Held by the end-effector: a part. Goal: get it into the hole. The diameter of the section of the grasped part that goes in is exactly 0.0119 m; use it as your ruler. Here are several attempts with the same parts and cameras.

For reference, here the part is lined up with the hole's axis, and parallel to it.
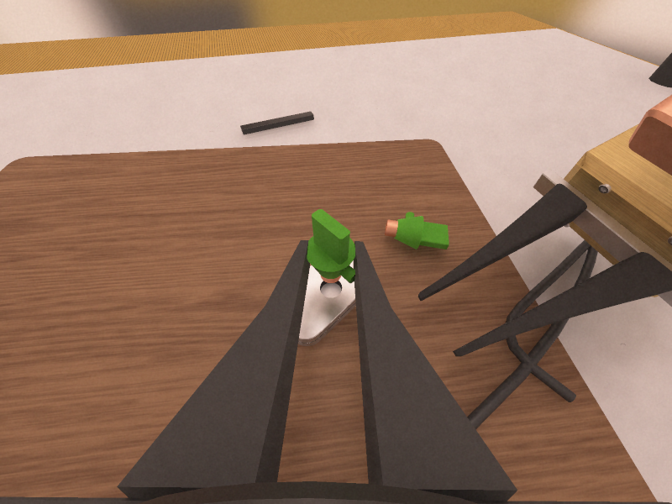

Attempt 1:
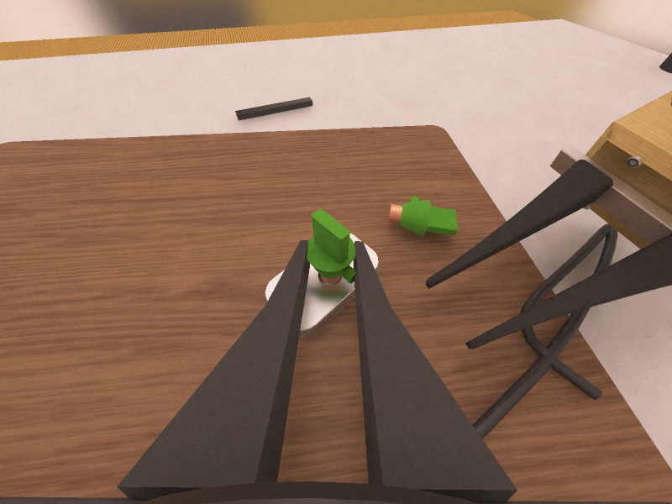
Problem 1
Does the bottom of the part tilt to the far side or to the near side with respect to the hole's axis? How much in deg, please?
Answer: 0°

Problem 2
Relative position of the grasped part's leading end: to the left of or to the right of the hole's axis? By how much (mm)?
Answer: 0 mm

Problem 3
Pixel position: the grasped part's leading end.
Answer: (330, 274)

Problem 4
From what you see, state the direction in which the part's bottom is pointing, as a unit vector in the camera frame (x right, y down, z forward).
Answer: [-0.02, 0.61, 0.79]

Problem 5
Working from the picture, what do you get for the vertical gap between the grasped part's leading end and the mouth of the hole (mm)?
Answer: 0 mm

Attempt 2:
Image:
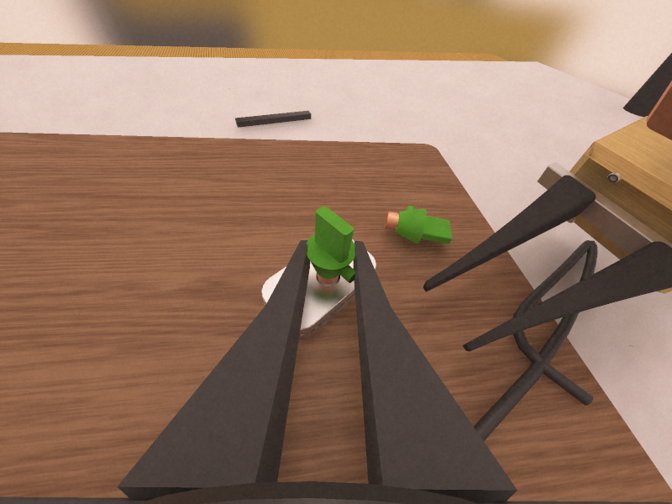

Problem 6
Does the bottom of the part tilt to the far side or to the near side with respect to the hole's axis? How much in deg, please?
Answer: 0°

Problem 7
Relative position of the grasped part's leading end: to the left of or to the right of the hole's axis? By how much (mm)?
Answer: 0 mm

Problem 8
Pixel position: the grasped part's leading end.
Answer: (327, 275)

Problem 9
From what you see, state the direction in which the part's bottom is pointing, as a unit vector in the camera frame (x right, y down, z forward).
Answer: [-0.10, 0.65, 0.75]

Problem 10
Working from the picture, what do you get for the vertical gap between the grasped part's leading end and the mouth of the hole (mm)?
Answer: 0 mm

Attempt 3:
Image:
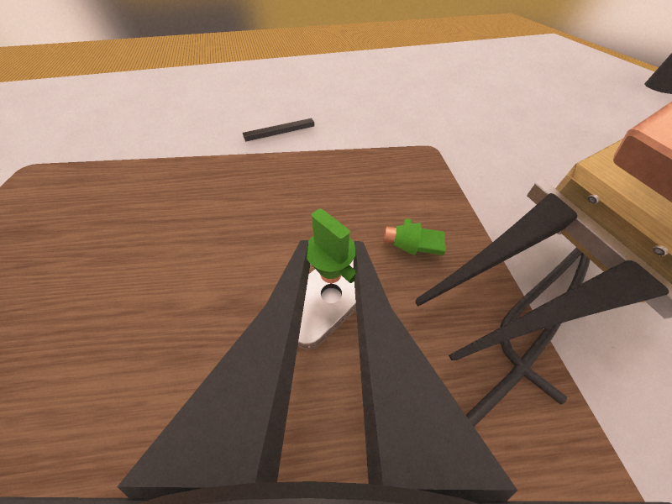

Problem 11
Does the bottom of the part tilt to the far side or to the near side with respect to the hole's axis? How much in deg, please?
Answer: 0°

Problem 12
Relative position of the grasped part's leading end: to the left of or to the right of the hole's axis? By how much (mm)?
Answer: 0 mm

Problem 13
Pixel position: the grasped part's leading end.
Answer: (331, 274)

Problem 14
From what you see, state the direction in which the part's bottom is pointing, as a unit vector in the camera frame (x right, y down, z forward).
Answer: [-0.02, 0.61, 0.79]

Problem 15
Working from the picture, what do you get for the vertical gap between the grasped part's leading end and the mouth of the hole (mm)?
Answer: 24 mm

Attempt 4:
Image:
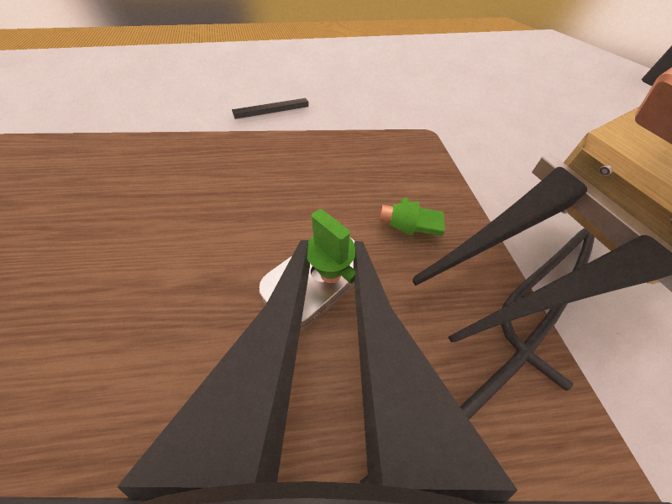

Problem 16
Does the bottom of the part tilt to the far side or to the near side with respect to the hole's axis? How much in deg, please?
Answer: 0°

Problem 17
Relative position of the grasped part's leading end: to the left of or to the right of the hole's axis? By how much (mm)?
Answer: Right, 5 mm

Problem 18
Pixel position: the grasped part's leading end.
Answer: (330, 274)

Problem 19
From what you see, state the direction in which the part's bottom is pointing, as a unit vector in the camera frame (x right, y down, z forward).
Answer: [-0.02, 0.61, 0.80]

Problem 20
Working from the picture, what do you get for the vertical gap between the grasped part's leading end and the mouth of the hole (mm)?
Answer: 4 mm

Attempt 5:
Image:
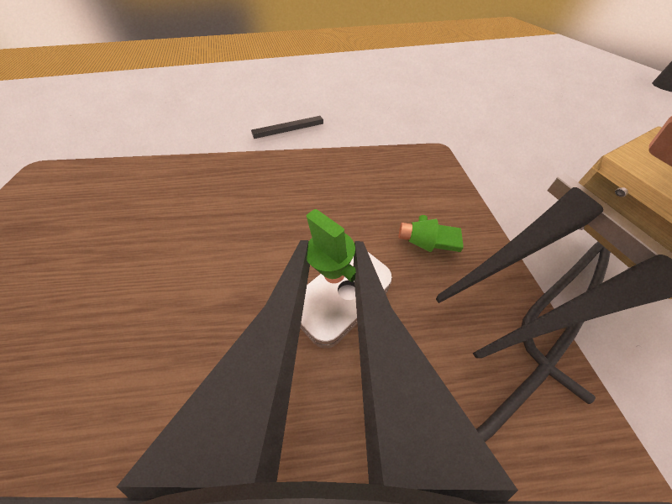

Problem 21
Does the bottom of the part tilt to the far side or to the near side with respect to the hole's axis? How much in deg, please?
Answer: 0°

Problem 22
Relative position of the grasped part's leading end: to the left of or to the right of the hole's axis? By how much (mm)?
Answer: Left, 9 mm

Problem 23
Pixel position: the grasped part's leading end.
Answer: (334, 274)

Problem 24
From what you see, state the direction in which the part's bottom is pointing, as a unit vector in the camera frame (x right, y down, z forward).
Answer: [0.09, 0.62, 0.78]

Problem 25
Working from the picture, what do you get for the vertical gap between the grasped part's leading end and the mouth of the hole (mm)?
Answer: 19 mm

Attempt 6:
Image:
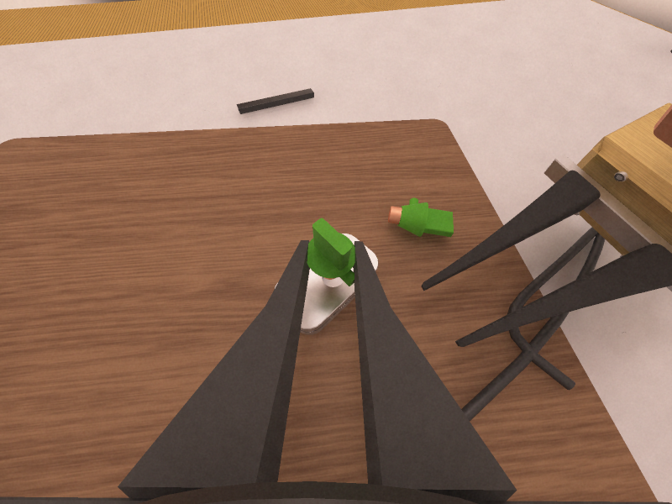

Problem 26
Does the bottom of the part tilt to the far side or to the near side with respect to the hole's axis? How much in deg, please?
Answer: Far side, 7°

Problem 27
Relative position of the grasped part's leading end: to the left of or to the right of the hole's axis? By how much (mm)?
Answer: Left, 2 mm

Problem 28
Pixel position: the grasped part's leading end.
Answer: (330, 269)

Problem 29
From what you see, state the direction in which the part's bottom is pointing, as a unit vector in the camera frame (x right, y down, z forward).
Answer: [-0.05, 0.43, 0.90]

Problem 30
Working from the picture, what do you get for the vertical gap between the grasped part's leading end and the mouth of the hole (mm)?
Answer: 10 mm

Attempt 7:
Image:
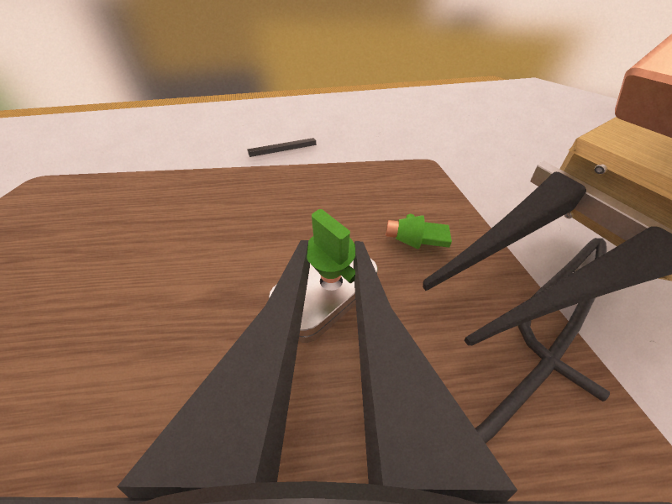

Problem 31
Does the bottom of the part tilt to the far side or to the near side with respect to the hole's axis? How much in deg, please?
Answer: Far side, 10°

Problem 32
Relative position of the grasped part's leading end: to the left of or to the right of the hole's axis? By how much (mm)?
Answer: 0 mm

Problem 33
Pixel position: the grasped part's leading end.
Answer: (330, 274)

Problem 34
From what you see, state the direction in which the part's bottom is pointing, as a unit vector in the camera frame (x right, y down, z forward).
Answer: [-0.02, 0.61, 0.80]

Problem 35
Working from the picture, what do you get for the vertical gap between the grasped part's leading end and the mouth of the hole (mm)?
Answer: 8 mm
